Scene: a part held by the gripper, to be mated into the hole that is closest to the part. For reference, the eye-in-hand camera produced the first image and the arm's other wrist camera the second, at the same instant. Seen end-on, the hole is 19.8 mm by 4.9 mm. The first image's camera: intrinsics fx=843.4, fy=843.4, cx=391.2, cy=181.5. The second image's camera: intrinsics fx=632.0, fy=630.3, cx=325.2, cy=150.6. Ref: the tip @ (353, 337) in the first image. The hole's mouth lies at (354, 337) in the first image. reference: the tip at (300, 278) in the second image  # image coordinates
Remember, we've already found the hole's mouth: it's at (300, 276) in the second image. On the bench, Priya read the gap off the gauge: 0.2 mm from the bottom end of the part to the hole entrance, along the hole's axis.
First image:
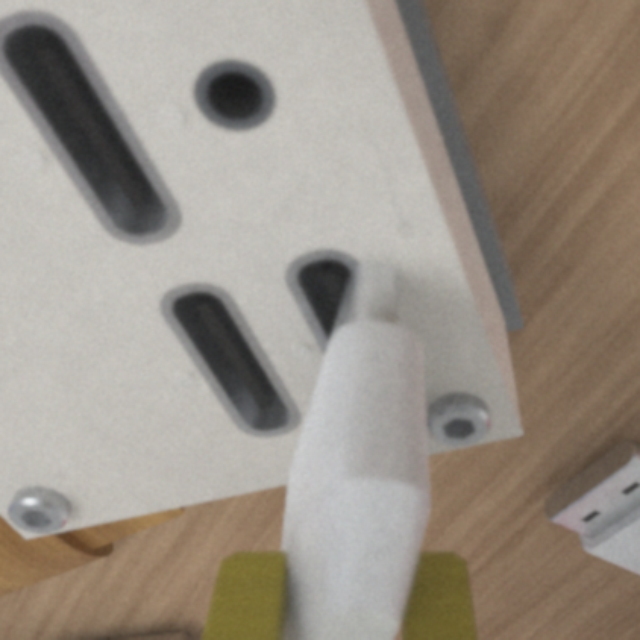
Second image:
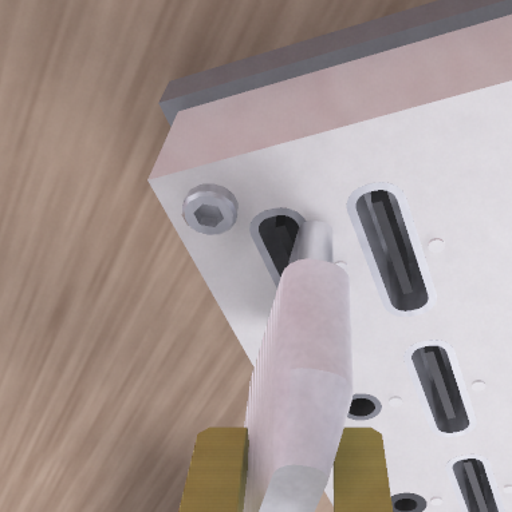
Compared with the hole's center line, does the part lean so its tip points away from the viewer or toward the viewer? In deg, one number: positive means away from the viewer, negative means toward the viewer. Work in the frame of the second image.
0
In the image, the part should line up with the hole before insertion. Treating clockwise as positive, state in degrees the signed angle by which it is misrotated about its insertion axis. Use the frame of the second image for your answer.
+32°
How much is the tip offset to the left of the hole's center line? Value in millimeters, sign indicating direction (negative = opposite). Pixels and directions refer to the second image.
-0.1
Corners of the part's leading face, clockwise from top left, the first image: (355, 256), (402, 265), (352, 406), (311, 399)
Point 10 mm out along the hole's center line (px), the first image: (351, 425)
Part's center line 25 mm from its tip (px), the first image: (344, 603)
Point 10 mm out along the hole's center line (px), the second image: (296, 338)
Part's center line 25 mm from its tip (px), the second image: (288, 468)
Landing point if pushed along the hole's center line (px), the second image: (300, 277)
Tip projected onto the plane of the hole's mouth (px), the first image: (353, 335)
